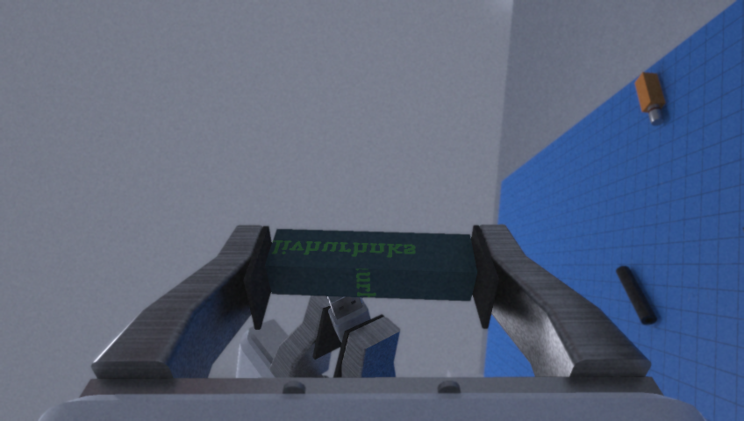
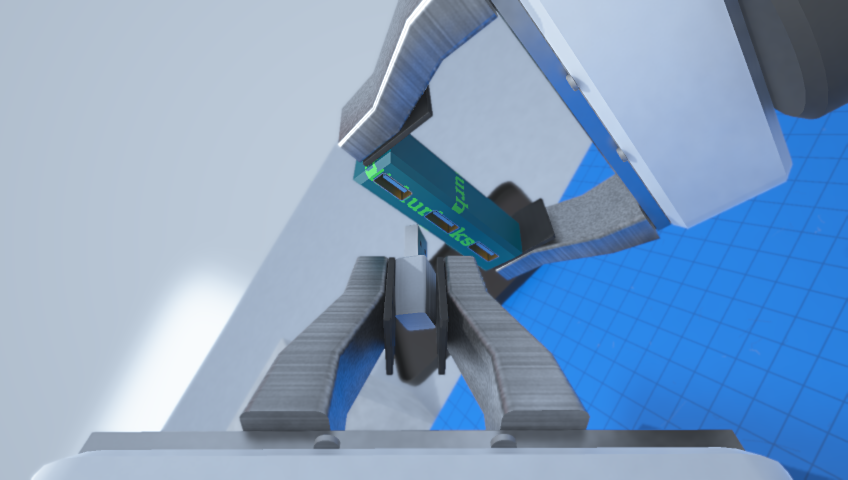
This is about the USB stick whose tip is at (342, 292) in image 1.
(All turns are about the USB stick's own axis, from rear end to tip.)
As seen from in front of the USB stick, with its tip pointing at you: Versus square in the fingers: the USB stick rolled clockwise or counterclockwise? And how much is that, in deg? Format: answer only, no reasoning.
16° clockwise
